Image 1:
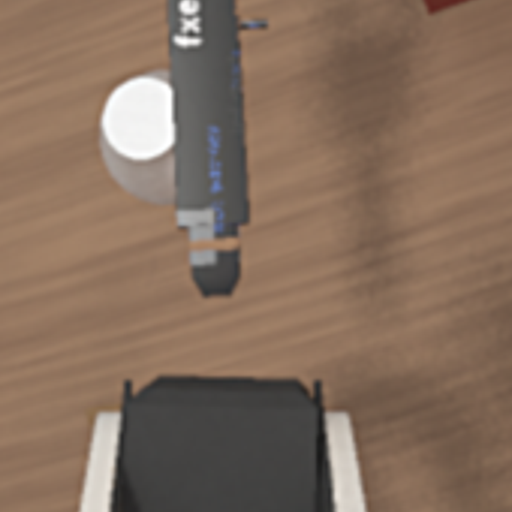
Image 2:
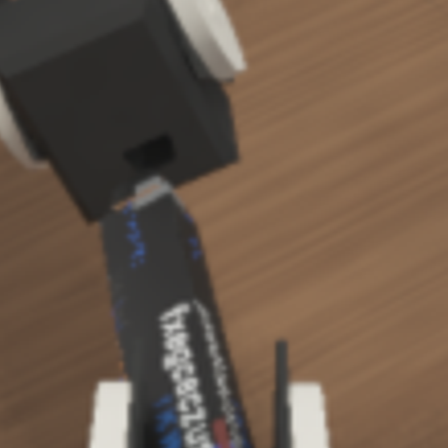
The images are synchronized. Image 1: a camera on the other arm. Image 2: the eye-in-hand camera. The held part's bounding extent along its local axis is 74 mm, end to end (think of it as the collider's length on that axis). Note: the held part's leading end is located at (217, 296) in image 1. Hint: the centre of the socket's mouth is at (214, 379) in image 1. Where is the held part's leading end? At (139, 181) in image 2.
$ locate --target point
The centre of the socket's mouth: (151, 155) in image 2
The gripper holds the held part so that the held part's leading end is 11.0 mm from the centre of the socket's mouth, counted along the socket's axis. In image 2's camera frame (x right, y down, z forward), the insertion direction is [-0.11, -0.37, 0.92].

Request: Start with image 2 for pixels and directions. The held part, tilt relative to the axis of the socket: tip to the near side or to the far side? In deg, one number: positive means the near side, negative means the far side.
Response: -2

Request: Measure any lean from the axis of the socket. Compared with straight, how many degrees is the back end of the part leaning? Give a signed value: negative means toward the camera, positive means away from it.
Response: -2°

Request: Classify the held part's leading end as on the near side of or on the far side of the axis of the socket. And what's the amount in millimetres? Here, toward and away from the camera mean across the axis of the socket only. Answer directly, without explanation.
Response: Near side, 3.5 mm

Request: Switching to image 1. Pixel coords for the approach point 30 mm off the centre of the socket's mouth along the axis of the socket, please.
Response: (220, 155)

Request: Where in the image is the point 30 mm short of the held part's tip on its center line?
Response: (205, 68)

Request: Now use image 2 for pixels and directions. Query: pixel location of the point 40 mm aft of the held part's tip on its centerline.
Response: (182, 385)

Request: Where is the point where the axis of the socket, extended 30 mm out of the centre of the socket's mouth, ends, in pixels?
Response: (164, 299)

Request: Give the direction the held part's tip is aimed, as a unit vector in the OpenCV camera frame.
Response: [-0.18, -0.33, 0.93]

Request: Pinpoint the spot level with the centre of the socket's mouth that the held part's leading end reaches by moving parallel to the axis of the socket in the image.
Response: (136, 133)

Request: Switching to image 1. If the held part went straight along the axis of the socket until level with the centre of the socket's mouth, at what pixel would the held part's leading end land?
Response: (215, 381)

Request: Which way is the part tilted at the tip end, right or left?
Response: Right

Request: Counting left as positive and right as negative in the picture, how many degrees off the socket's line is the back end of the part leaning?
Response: 4°
